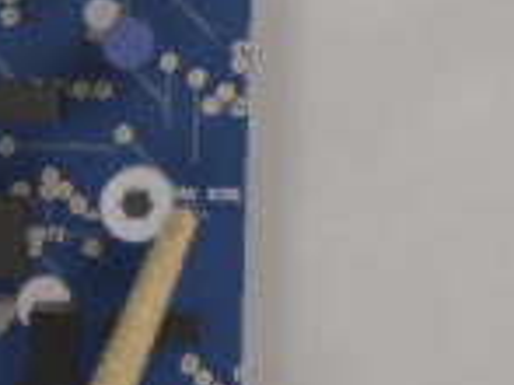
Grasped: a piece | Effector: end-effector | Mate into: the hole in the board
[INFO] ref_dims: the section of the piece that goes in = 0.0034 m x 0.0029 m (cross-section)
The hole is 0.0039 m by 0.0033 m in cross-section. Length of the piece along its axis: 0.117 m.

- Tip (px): (180, 220)
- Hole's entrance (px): (136, 205)
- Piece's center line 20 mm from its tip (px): (146, 303)
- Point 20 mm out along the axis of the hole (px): (124, 229)
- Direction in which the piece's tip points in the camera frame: [0.02, -0.24, 0.97]
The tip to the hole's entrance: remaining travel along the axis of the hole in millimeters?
Hard to tell from nearly end-on: about 11 to 30 mm. A look from the side would settle it.
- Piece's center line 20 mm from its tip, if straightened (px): (173, 248)
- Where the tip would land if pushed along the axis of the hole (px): (184, 204)
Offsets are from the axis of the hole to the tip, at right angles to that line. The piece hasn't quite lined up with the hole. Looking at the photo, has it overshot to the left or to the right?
It has overshot to the right.
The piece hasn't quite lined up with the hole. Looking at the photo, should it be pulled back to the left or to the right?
It should be pulled back to the left.
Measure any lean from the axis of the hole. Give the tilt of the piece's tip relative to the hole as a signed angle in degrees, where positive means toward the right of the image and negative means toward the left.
+7°
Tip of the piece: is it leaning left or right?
Right.
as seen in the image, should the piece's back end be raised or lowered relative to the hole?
it should be raised.
